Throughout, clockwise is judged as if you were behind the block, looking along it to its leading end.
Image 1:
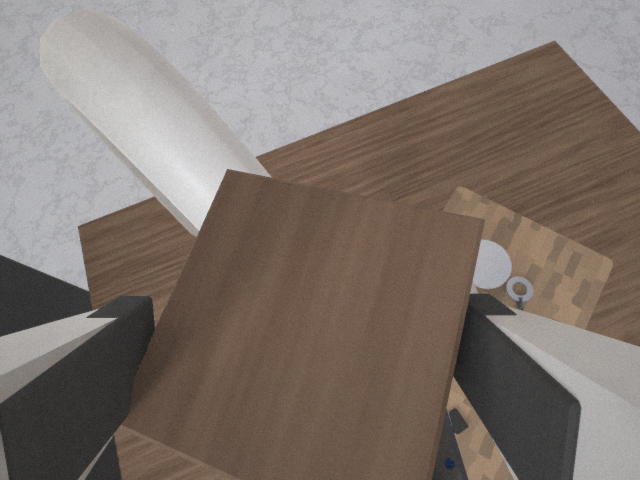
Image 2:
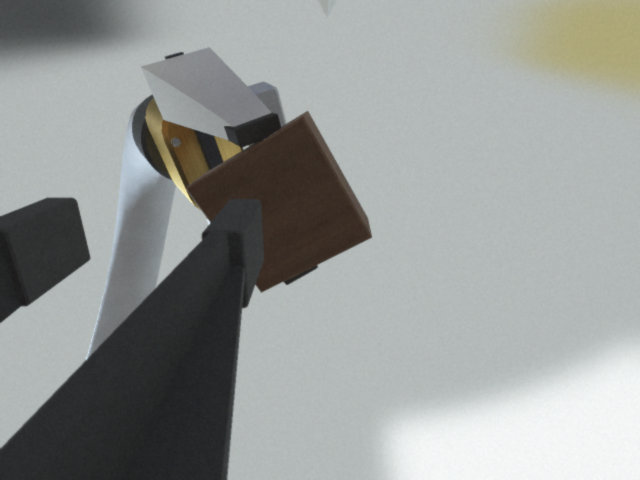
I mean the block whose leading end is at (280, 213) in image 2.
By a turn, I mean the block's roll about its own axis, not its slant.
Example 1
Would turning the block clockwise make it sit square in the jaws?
no
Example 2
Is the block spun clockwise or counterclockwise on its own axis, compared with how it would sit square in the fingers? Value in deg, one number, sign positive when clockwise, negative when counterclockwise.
19
